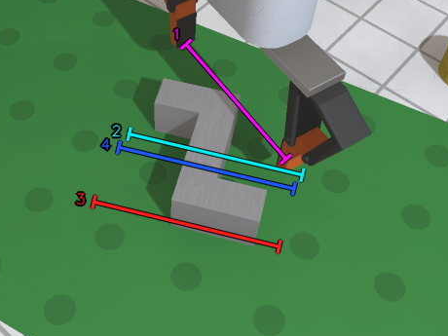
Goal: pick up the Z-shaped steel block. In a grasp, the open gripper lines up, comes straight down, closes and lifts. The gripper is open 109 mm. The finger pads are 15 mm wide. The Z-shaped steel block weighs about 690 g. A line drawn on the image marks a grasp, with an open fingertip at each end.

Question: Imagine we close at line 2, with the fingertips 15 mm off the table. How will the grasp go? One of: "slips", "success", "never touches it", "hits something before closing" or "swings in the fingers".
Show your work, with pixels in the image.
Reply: Open fingertips: (129, 134) and (302, 175)
Way in: clear.
The fingers overlap it by 14 mm from their tips.
Width at the pads: 21 mm
Once gripped, the pads press on it head-on.
Weight: about 690 g
Center of mass: (206, 158), 4 mm horizontally from the middle of where it's gripped
The pads can hold that.
Answer: success
